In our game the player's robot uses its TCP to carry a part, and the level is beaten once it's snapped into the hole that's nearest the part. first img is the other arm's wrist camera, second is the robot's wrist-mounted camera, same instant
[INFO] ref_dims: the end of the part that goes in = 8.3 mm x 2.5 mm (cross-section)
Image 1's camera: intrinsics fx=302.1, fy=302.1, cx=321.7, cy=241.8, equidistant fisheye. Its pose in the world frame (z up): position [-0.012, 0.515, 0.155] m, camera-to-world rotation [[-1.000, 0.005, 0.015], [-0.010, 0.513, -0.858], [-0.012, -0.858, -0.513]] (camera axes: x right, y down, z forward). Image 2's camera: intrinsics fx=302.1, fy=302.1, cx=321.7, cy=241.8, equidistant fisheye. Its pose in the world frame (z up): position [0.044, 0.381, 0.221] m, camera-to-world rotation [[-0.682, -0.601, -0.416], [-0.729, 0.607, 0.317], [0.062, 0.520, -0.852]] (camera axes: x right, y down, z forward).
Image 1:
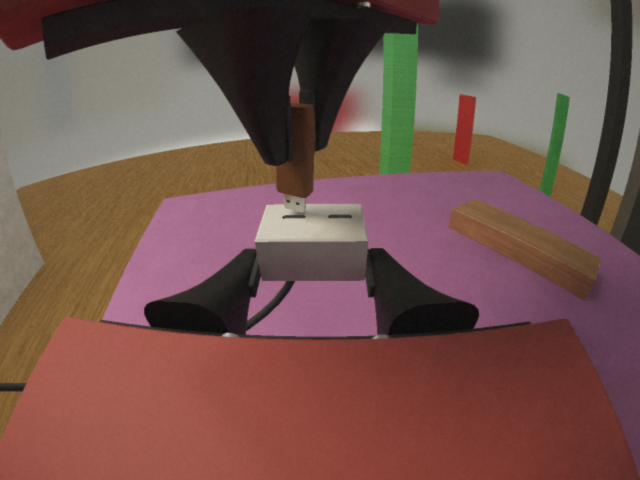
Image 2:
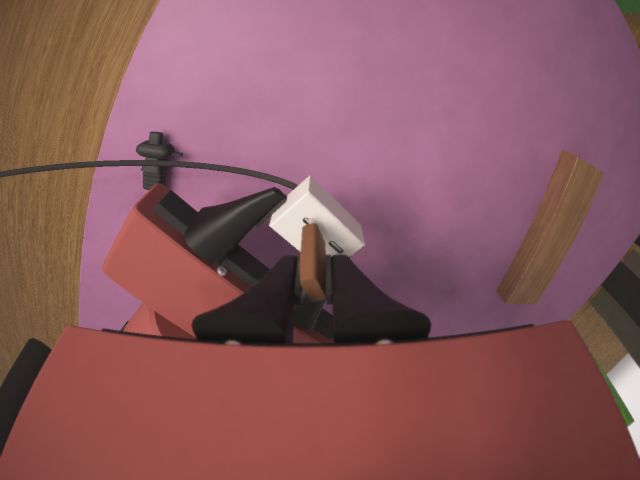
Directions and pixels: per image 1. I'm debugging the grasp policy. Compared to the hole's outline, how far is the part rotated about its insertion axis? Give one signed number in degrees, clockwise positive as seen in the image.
23°
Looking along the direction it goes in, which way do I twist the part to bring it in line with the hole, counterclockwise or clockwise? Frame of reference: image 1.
Twist it 23° counterclockwise.
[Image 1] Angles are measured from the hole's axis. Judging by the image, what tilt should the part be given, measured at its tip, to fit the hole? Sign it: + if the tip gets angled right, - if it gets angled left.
3°
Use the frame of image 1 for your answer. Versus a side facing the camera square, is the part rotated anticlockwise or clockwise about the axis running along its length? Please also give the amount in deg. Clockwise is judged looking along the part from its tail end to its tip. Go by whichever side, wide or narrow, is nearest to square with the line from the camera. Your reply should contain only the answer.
28° clockwise
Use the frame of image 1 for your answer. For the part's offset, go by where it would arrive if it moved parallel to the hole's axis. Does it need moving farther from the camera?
No.
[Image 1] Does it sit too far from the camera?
Yes.
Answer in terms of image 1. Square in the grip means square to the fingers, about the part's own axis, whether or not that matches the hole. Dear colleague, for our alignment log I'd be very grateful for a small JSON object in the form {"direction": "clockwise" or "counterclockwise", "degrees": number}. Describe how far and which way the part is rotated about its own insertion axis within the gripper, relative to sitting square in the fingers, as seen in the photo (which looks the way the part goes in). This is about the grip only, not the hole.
{"direction": "counterclockwise", "degrees": 18}
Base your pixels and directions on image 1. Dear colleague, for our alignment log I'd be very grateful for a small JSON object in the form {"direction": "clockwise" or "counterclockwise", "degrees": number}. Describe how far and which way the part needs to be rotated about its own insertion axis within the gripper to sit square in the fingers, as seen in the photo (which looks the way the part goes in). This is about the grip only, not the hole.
{"direction": "clockwise", "degrees": 18}
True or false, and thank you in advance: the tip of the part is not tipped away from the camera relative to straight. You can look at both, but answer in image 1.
False
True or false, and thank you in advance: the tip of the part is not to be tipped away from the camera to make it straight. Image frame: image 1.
True
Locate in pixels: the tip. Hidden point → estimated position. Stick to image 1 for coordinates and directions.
(294, 209)
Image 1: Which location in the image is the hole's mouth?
(293, 217)
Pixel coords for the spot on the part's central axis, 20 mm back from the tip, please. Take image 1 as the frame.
(294, 155)
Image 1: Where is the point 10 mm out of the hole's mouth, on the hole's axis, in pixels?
(292, 191)
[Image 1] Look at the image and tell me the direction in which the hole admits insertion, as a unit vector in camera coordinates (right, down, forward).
[0.01, 0.81, 0.59]
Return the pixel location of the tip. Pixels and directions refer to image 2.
(314, 225)
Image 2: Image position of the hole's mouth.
(310, 224)
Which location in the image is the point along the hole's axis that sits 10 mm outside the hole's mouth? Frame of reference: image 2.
(309, 237)
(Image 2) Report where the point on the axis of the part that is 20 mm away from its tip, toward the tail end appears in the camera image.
(313, 256)
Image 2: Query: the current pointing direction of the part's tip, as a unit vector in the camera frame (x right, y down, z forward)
[-0.01, -0.62, 0.79]
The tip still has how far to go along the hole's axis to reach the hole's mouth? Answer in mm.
2 mm
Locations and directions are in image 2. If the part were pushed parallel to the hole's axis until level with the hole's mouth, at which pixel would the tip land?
(314, 222)
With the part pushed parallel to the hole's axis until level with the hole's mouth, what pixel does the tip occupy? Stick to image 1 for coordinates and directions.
(295, 214)
